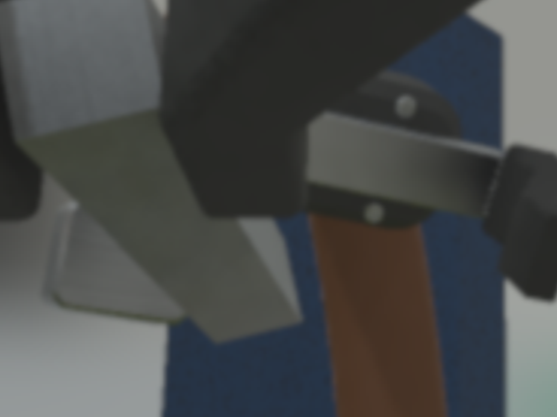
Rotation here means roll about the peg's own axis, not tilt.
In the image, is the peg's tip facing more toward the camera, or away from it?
Away

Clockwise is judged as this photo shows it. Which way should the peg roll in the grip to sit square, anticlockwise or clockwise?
Clockwise

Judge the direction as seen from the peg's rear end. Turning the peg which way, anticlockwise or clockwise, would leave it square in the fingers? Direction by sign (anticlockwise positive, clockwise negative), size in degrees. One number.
-13.7
